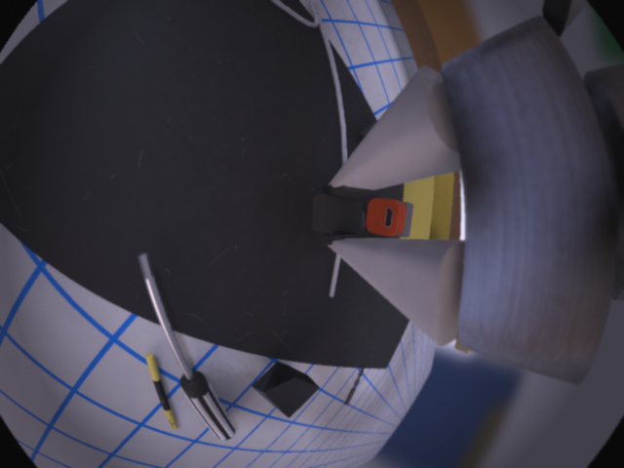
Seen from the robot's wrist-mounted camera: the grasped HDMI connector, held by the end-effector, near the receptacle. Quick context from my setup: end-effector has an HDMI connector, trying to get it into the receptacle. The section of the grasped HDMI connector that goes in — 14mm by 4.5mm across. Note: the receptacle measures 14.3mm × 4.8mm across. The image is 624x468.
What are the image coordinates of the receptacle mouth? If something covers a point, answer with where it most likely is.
[388, 217]
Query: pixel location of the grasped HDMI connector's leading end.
[362, 220]
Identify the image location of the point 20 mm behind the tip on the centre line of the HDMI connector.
[345, 216]
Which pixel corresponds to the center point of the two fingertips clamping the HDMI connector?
[337, 216]
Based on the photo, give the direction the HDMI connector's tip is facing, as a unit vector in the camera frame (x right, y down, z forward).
[0.70, 0.05, 0.71]
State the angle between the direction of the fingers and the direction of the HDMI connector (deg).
67
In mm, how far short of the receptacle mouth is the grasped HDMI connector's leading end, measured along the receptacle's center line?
32.7 mm
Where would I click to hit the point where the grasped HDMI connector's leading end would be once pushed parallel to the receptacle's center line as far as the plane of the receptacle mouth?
[383, 222]
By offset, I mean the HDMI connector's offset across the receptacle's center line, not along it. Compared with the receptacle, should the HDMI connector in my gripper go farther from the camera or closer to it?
It should go closer to the camera.
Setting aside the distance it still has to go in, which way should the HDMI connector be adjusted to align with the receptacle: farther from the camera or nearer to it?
Nearer
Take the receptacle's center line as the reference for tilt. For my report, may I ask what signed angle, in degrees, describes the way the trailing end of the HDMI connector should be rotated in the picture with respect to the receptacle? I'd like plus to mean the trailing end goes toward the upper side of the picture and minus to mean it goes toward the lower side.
-3°
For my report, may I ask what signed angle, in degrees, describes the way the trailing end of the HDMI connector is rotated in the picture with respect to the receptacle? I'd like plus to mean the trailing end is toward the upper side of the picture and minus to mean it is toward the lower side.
+3°
